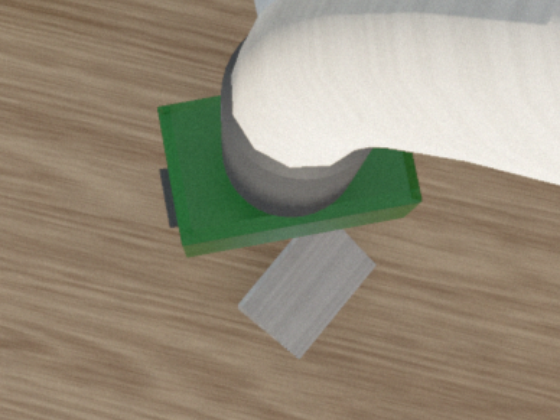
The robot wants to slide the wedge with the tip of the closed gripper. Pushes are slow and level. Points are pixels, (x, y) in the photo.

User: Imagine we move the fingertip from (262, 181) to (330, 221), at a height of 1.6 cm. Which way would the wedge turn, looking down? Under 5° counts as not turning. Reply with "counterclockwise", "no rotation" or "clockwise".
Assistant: clockwise
